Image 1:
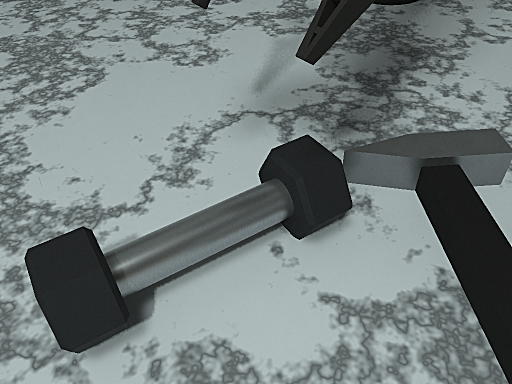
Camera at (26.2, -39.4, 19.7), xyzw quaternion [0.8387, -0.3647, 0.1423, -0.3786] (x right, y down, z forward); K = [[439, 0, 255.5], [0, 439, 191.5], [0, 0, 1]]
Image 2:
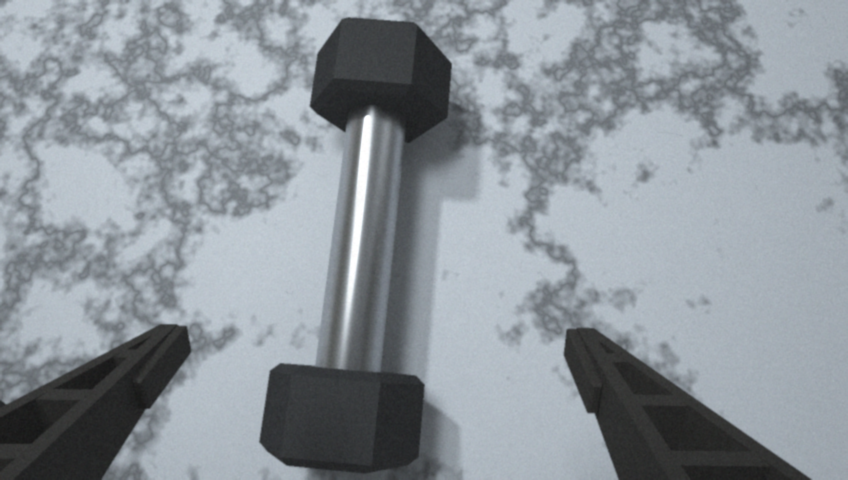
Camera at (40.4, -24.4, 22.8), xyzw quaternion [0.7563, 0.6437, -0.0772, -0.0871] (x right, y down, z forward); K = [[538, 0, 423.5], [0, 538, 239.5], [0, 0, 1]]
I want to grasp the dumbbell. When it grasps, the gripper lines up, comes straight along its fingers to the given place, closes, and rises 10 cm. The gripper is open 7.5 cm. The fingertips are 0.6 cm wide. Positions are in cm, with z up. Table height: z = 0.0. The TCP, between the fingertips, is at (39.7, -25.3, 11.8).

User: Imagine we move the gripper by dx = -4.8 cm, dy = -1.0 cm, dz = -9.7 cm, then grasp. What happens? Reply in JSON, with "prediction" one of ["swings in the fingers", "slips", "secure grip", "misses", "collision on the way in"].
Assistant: {"prediction": "secure grip"}
